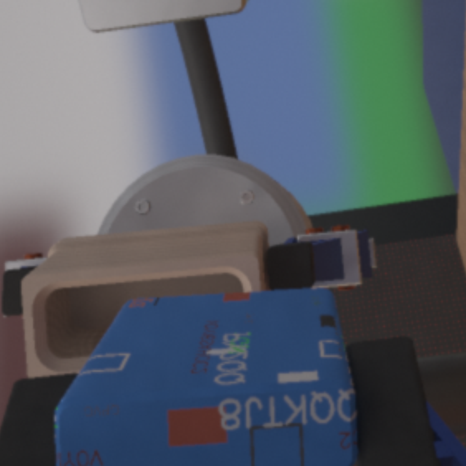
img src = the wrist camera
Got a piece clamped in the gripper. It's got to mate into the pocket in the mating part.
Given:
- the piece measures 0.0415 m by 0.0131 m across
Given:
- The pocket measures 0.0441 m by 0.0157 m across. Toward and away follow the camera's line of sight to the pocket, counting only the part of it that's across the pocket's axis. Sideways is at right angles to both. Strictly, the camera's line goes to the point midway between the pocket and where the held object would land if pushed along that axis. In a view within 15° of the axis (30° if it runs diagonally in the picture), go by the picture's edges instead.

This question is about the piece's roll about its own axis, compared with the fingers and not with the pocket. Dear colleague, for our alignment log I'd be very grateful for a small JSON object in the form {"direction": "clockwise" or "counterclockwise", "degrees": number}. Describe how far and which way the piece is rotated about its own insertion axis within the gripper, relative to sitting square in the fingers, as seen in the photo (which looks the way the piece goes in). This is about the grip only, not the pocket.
{"direction": "clockwise", "degrees": 3}
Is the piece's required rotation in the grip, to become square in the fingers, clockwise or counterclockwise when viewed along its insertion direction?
Counterclockwise
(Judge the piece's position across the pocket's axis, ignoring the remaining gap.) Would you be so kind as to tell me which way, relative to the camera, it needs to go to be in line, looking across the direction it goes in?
Away from the camera
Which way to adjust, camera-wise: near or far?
Far.
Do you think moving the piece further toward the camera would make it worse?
Yes
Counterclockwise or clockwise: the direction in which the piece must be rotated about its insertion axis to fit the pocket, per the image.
counterclockwise
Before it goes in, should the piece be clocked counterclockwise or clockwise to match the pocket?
counterclockwise
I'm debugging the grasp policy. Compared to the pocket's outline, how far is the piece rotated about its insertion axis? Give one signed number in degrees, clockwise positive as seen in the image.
2°
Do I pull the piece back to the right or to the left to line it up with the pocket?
left
